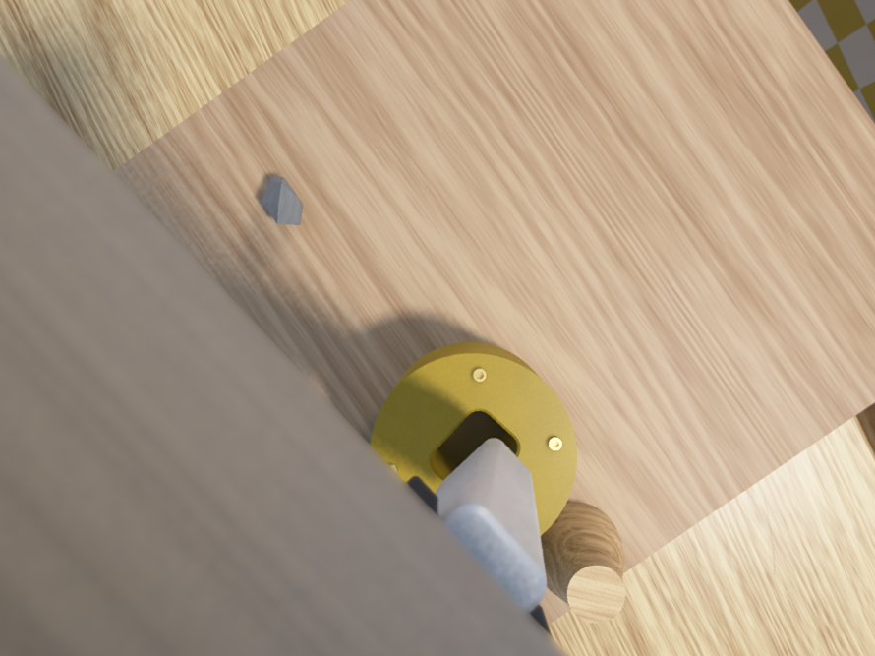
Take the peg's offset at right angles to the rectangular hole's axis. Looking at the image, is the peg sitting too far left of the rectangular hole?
No

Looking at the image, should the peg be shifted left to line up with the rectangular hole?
Yes

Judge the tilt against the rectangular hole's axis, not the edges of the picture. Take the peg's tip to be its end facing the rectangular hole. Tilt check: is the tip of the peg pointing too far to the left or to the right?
right

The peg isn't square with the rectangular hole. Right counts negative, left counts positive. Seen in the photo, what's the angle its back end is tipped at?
5°

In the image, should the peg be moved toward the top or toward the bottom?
Top

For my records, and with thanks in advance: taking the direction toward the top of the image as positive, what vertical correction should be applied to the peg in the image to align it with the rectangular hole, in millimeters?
+2.0 mm

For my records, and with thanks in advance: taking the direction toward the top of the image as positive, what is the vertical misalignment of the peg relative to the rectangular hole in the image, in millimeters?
-2.0 mm

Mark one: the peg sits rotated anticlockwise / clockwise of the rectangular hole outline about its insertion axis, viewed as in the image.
clockwise

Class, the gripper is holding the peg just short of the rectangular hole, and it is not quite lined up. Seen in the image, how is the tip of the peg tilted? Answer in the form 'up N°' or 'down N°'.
down 6°
